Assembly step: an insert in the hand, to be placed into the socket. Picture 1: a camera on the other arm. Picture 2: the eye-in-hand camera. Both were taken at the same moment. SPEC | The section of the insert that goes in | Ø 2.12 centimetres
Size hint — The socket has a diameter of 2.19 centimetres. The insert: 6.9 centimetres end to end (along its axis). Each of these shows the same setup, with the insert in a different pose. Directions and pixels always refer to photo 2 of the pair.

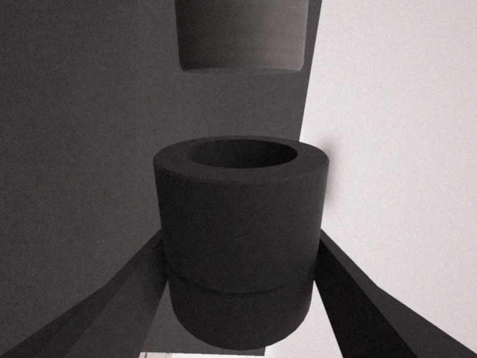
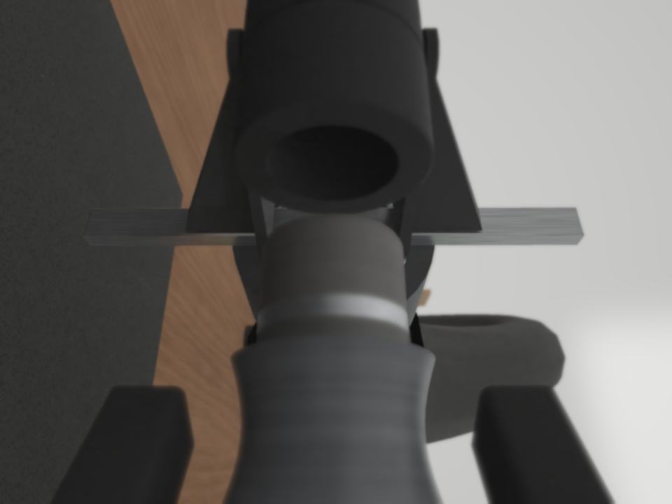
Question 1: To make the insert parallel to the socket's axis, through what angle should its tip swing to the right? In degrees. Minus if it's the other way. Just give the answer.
0
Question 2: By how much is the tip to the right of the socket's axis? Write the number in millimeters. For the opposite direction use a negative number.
0
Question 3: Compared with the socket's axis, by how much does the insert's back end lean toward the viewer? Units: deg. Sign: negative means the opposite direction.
0
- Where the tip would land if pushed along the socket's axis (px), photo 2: [332, 167]
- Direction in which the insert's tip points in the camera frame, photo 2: [0.00, -0.91, 0.42]

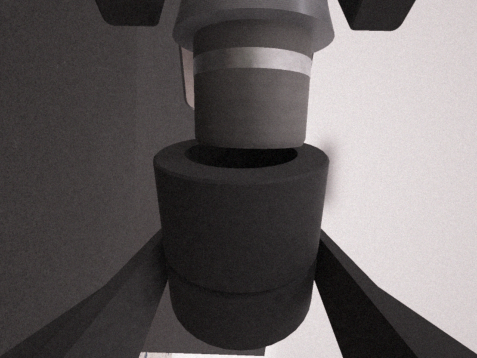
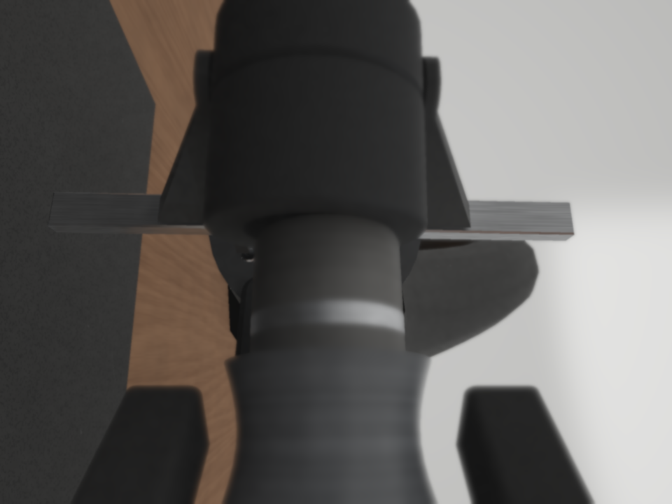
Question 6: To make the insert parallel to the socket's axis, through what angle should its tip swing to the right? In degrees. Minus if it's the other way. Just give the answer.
1
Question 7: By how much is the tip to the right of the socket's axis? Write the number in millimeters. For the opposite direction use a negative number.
2
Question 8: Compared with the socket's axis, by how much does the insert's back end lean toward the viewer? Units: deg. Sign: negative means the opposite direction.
8
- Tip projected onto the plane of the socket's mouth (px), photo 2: [326, 231]
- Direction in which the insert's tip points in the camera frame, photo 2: [-0.01, -0.94, 0.33]

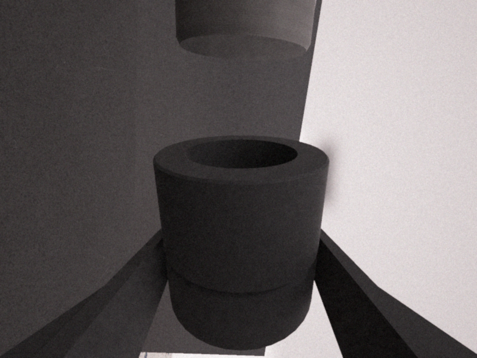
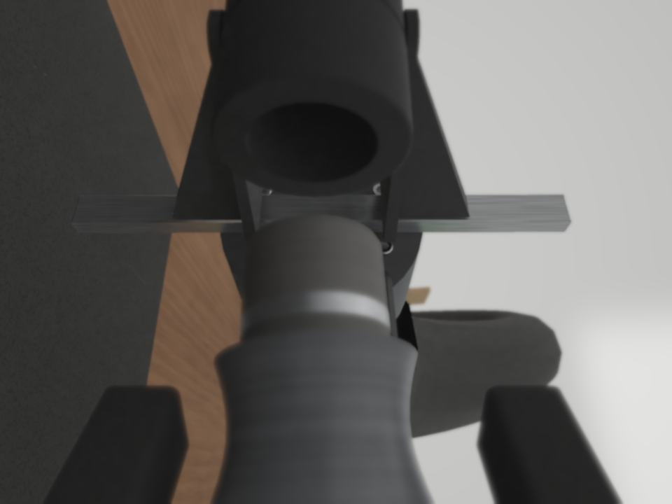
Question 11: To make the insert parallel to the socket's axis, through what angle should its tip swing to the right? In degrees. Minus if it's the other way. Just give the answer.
2
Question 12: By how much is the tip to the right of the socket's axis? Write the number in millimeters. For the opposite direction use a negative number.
0
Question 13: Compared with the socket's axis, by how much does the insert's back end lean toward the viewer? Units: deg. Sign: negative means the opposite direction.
3
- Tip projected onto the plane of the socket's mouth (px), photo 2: [314, 155]
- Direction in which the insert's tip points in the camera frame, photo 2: [-0.05, -0.89, 0.45]
